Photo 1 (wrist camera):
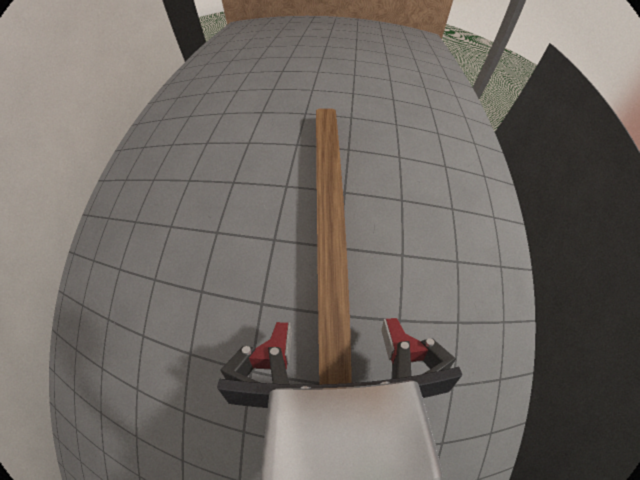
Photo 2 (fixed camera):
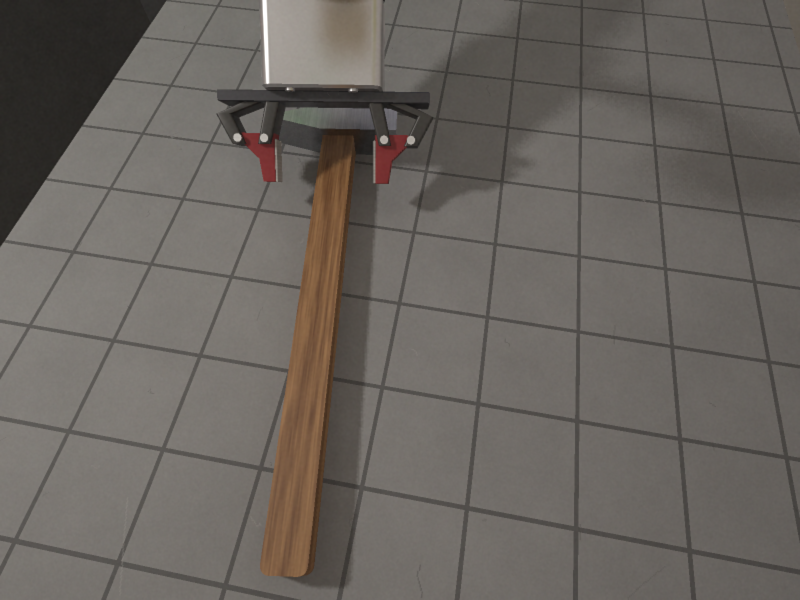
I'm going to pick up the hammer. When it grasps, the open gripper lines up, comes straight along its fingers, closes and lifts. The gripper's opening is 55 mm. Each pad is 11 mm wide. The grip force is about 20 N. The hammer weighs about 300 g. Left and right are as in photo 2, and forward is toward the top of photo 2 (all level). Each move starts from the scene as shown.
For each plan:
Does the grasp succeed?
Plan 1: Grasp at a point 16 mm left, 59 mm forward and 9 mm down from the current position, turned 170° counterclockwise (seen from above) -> No.
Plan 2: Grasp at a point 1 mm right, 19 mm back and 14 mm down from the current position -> Yes.
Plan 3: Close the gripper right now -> No.
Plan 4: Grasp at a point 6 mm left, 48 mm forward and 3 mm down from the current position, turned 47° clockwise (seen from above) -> No.
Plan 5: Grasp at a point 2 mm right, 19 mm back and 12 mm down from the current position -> Yes.
